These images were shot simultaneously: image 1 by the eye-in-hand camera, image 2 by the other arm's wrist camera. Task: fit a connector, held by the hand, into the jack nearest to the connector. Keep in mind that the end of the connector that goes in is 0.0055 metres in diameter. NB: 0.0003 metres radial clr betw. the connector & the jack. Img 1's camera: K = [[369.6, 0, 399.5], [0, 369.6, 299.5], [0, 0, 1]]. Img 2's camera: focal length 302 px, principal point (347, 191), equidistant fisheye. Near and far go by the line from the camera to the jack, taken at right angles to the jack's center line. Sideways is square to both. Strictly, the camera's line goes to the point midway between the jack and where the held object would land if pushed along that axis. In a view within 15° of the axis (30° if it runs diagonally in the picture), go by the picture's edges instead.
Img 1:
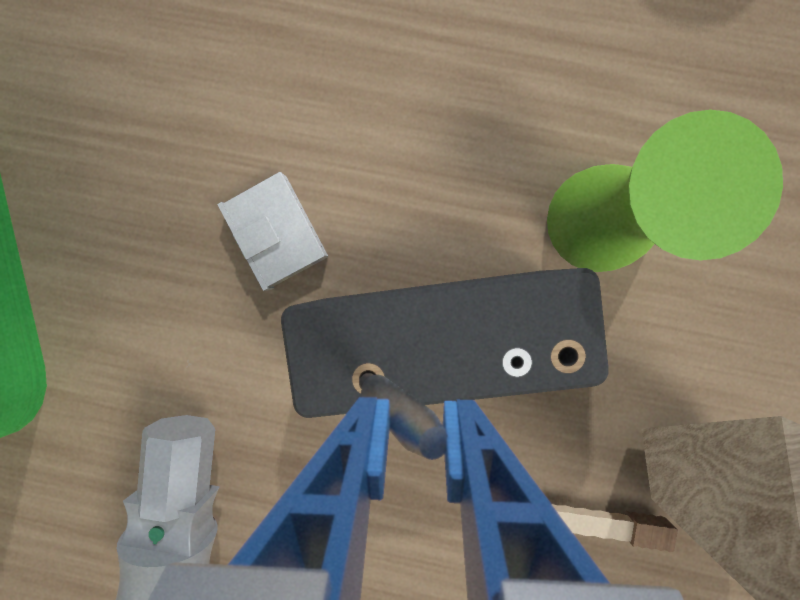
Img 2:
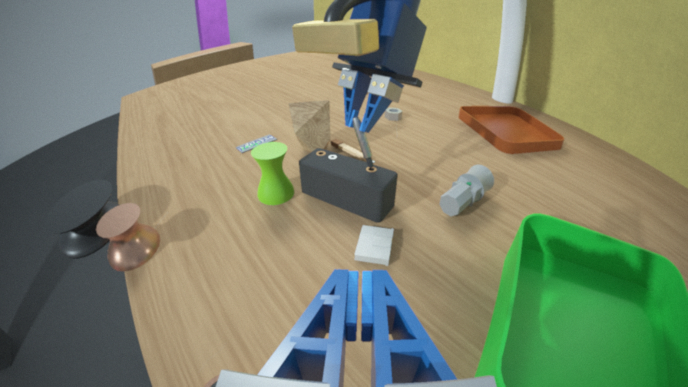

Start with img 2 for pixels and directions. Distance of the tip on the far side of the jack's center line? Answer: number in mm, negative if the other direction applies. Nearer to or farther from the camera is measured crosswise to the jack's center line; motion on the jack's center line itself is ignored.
0.0
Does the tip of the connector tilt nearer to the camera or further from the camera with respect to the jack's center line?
nearer
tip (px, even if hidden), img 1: (367, 381)
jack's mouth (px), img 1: (368, 379)
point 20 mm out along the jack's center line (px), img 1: (358, 401)
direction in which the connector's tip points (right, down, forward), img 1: [-0.31, 0.00, 0.95]
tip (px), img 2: (371, 166)
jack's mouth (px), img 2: (371, 169)
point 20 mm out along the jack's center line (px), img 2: (372, 150)
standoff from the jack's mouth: 2.7 mm
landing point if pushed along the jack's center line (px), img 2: (371, 169)
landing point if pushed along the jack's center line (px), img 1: (368, 379)
